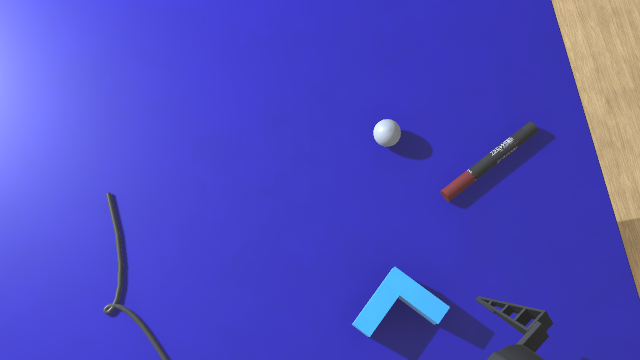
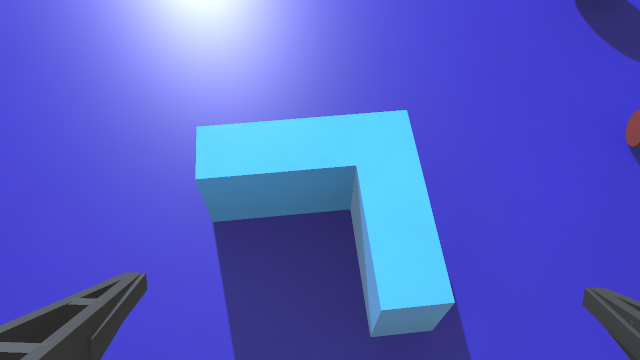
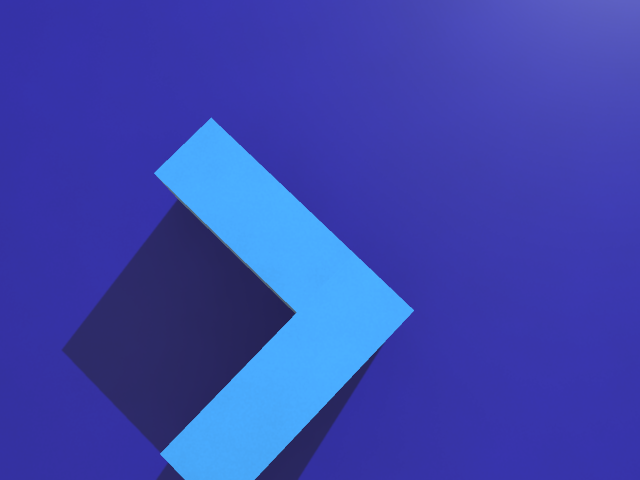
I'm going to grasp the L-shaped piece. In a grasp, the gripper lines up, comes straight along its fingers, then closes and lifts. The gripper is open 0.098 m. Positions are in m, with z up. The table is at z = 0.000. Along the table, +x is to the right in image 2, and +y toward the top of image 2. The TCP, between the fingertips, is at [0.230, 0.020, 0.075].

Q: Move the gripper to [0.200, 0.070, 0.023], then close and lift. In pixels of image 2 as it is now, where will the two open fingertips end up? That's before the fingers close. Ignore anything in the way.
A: [130, 197] and [398, 205]

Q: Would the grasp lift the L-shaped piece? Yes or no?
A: No
